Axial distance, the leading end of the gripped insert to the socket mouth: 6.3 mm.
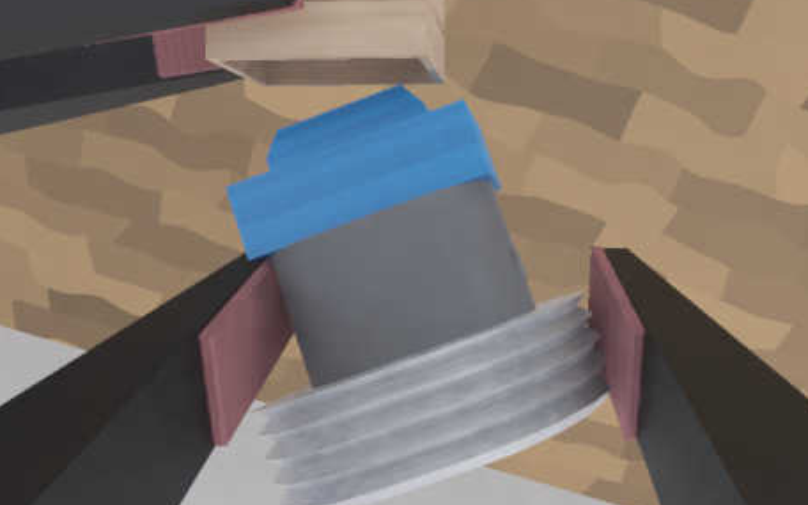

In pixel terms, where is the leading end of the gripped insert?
(349, 115)
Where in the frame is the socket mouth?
(335, 72)
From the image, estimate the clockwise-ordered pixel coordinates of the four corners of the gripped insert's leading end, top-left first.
(276, 130), (400, 84), (416, 102), (304, 144)
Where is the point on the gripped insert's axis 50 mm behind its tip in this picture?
(438, 381)
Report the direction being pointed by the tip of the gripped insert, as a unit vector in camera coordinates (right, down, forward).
[-0.33, -0.94, 0.10]
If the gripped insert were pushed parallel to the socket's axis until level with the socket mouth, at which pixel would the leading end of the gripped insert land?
(349, 80)
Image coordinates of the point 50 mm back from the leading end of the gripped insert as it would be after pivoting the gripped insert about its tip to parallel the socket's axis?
(350, 392)
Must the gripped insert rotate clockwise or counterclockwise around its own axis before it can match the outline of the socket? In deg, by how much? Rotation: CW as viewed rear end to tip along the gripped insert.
Clockwise, 1°
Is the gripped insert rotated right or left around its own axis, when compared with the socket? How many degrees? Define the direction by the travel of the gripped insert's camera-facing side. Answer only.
Left, 1°
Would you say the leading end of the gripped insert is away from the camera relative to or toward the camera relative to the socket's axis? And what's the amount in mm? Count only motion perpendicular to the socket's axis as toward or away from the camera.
Away, 6.6 mm
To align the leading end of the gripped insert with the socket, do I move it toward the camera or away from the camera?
Toward
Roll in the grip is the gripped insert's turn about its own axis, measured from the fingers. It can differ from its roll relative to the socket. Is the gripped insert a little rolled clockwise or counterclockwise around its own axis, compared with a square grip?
Counterclockwise
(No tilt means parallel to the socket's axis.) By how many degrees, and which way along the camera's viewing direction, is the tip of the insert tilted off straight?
10° away from the camera
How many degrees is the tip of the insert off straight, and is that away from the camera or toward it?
10°, away from the camera
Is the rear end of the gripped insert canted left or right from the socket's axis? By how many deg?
Right, 17°
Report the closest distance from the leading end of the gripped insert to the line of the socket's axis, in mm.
7.0 mm
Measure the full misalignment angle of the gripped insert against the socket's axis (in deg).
20°
